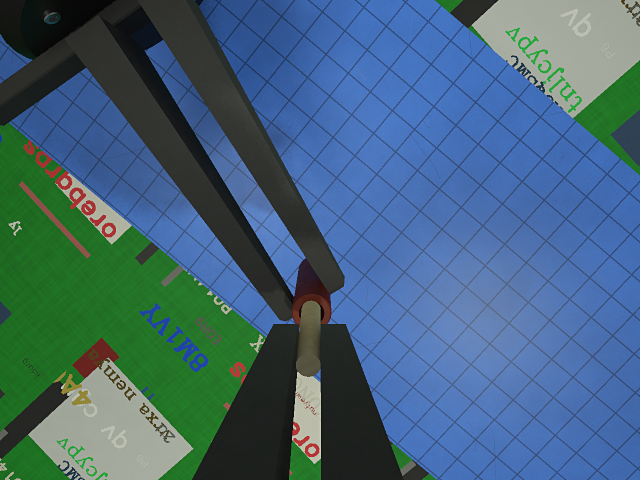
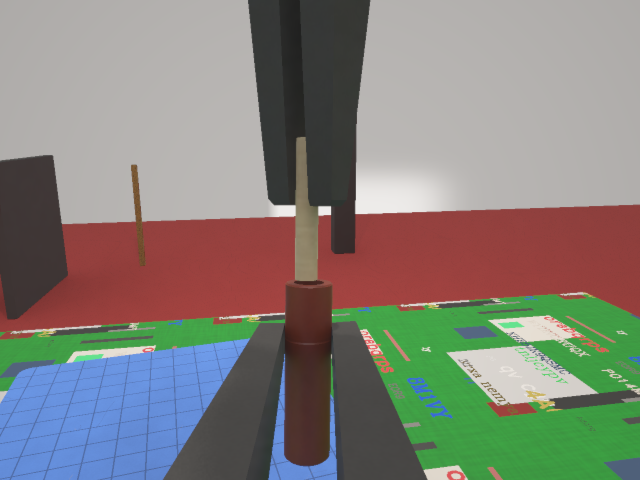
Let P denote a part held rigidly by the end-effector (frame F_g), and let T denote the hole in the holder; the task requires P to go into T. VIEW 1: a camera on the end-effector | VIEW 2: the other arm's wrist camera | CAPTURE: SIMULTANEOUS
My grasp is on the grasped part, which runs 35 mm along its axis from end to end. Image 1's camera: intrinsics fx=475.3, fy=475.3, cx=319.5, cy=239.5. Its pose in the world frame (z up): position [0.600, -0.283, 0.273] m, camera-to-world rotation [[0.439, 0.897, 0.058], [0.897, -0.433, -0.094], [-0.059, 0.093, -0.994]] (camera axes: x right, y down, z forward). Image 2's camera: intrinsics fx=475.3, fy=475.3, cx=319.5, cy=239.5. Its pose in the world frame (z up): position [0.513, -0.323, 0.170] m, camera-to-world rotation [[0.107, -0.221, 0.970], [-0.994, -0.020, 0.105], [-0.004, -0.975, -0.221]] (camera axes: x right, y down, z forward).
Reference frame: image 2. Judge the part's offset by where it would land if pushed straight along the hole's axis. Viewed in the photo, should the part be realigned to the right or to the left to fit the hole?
Right

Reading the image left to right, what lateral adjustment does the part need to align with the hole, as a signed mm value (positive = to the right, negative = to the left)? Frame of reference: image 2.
+1 mm

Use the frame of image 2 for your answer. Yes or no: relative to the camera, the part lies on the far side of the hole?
No

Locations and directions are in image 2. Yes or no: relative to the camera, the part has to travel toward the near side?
No
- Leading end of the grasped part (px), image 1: [311, 309]
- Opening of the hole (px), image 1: [311, 313]
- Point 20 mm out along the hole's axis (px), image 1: [310, 341]
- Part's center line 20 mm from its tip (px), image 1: [309, 337]
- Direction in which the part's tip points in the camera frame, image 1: [0.00, -0.22, 0.98]
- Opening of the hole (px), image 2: [309, 282]
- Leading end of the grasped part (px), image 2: [306, 279]
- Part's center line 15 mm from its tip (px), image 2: [306, 219]
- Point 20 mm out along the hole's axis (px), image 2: [310, 203]
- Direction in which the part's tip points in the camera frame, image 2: [-0.01, 1.00, 0.08]
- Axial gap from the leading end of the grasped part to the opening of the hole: 1 mm
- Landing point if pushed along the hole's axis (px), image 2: [306, 283]
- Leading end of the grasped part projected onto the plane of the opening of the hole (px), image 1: [311, 308]
